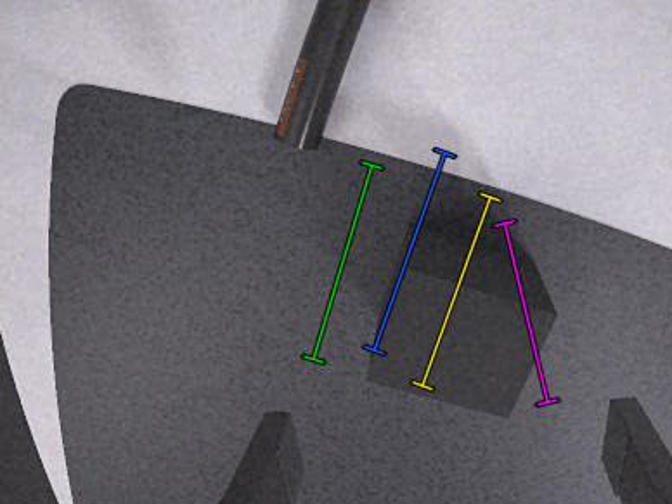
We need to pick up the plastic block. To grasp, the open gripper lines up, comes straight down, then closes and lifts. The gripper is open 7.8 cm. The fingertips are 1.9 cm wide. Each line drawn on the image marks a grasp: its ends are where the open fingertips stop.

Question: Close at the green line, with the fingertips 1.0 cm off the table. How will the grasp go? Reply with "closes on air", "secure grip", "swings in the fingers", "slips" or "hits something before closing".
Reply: closes on air
